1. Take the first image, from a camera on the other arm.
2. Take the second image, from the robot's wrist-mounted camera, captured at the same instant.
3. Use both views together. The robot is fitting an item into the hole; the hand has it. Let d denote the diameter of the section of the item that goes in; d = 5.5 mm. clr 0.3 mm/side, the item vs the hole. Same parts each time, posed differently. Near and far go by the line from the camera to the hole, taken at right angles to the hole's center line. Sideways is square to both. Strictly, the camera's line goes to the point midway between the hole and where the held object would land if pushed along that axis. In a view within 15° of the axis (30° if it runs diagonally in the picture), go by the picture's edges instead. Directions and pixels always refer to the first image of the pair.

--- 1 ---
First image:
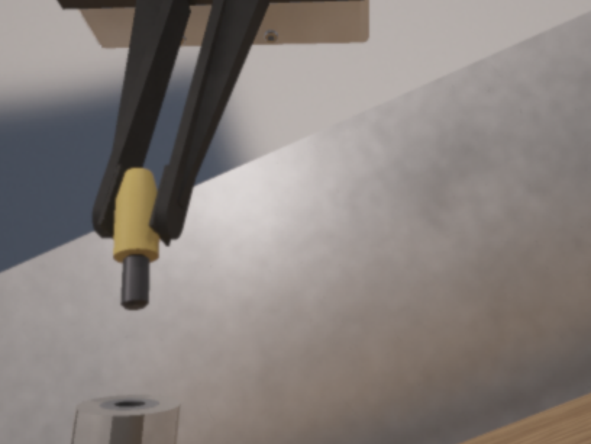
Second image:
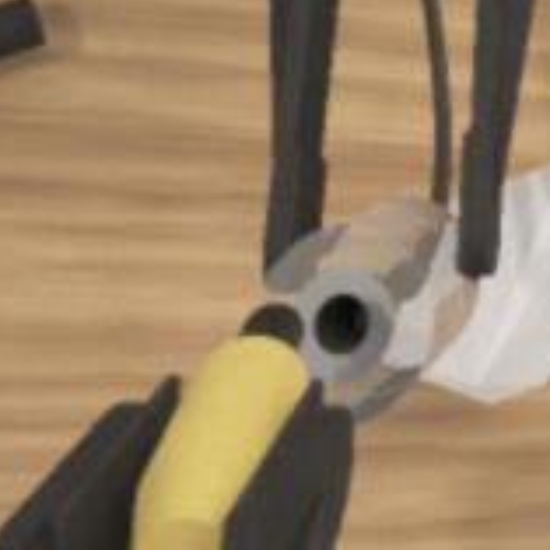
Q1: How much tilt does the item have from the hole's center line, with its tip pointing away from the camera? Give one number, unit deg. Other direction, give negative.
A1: -18
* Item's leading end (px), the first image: (134, 307)
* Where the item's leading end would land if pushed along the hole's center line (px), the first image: (122, 407)

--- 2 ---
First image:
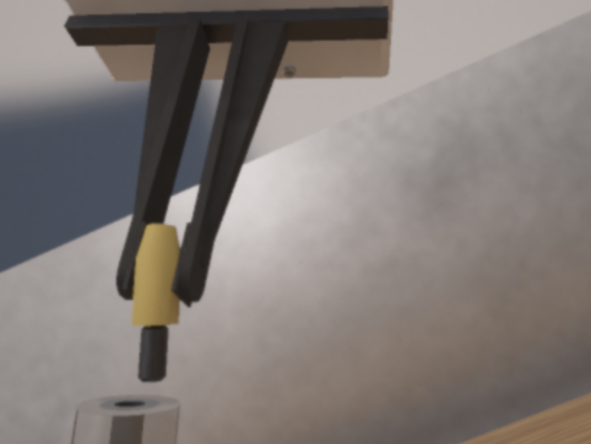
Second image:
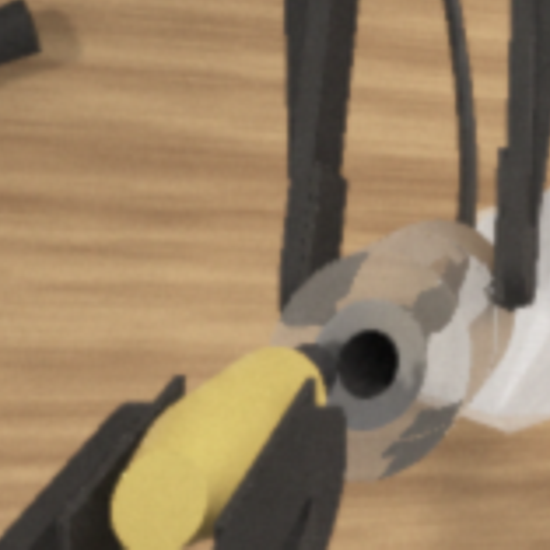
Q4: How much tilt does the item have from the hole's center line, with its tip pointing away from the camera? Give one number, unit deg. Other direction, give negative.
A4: -1
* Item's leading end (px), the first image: (151, 381)
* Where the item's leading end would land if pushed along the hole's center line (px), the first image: (149, 405)
